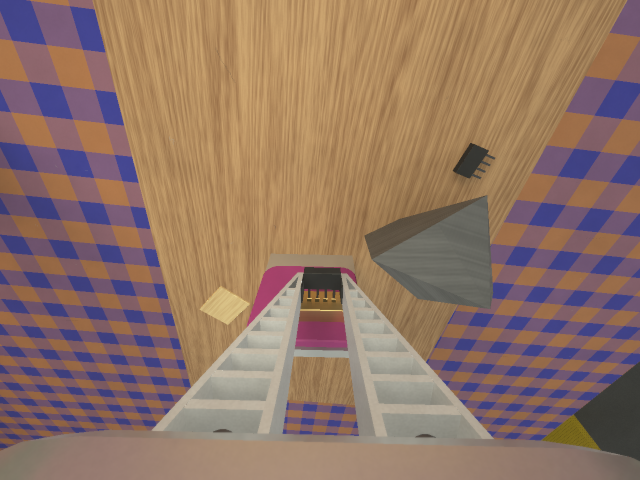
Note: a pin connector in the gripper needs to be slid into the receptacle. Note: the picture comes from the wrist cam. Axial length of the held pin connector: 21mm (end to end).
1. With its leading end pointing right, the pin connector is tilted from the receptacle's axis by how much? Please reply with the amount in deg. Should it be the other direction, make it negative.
-0.2
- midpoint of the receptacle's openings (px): (321, 300)
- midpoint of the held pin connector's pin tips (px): (321, 297)
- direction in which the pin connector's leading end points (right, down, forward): [-0.02, 0.86, 0.51]
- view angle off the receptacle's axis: 45.8°
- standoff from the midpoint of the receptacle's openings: 1.5 mm
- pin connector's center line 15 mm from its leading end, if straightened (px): (322, 278)
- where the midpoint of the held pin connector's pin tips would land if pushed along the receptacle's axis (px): (321, 299)
